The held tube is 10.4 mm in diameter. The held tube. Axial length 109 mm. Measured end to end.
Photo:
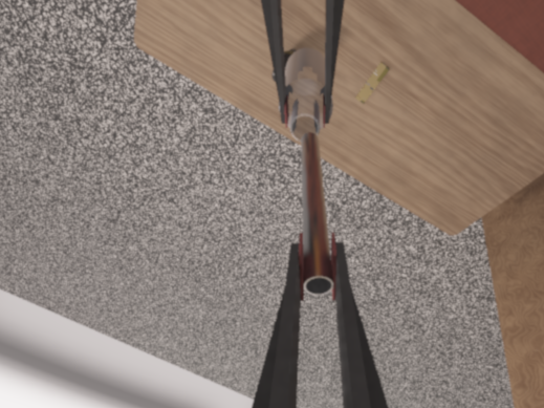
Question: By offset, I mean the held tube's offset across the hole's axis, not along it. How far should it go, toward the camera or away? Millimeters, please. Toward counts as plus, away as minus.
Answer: +1.9 mm

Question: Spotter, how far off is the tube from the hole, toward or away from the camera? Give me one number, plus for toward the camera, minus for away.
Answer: -1.9 mm

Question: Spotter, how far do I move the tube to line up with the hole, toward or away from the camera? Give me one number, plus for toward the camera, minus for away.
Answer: +1.9 mm

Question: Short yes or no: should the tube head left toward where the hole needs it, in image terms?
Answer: Yes

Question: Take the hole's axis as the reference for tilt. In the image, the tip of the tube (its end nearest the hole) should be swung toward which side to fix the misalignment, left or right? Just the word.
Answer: right

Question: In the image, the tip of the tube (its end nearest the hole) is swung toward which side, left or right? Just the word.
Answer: left
